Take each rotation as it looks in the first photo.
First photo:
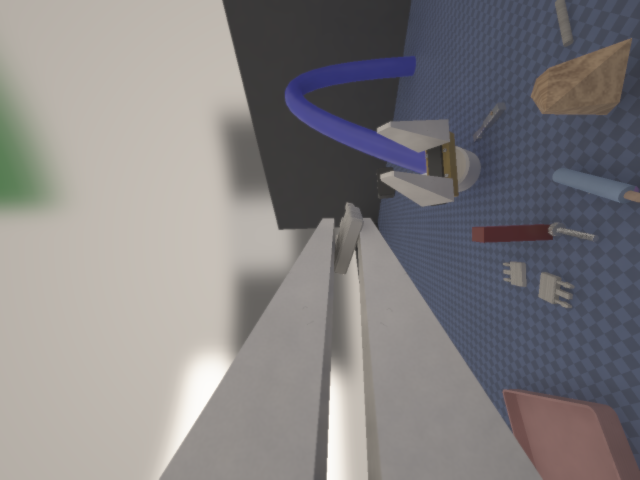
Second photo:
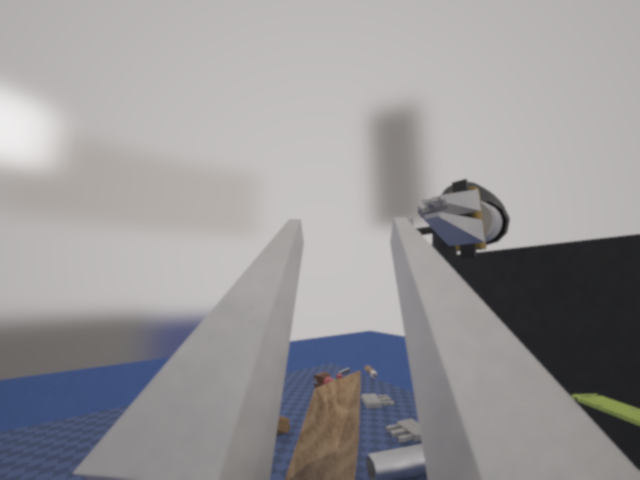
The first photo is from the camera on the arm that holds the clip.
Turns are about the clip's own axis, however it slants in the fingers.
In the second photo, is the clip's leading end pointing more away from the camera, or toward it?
toward
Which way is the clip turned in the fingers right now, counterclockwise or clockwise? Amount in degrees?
clockwise, 17°
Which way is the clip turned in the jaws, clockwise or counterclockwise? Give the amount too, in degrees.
clockwise, 17°
